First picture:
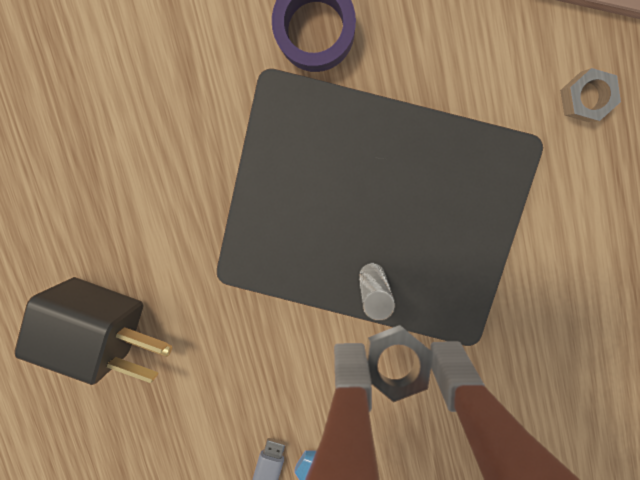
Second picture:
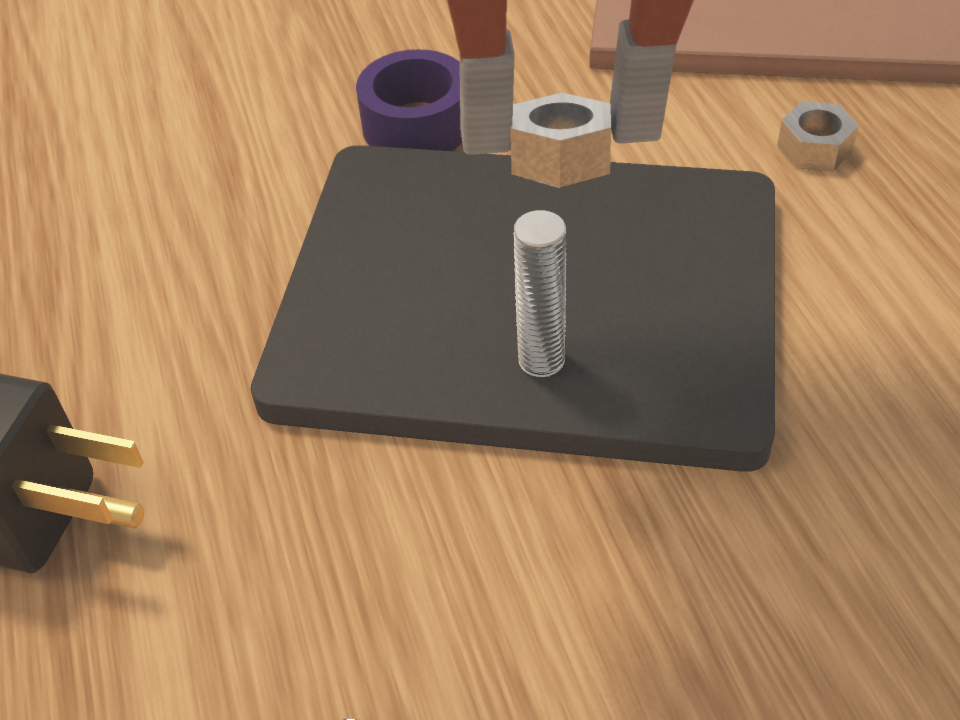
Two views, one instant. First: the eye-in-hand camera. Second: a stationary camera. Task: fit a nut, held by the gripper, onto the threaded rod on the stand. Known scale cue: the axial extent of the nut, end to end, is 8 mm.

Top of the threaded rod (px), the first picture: (378, 305)
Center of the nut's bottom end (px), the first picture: (394, 359)
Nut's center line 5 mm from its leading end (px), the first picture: (397, 362)
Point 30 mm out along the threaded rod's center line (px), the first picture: (387, 343)
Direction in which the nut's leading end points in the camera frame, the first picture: [0.02, 0.06, 1.00]
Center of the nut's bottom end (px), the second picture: (561, 163)
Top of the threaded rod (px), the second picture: (539, 226)
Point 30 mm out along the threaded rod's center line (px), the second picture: (538, 93)
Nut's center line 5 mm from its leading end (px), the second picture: (561, 135)
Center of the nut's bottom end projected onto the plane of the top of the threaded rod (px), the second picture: (560, 255)
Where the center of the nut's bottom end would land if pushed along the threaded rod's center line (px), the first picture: (387, 330)
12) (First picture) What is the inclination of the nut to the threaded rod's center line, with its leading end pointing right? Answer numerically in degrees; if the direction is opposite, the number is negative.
-4.6
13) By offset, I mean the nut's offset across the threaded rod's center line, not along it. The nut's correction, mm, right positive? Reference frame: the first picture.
-1 mm
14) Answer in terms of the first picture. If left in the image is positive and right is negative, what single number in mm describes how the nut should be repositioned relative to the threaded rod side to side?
+1 mm
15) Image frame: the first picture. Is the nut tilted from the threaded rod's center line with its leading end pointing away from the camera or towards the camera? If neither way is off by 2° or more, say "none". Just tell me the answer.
Away
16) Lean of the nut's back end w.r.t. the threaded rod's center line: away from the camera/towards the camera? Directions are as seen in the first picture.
Towards
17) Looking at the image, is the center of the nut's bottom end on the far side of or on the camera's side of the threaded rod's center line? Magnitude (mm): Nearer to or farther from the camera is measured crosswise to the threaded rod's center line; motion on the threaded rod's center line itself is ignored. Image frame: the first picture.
8 mm to the far side
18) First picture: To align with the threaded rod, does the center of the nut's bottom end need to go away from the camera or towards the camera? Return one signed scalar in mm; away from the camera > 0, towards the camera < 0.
-8
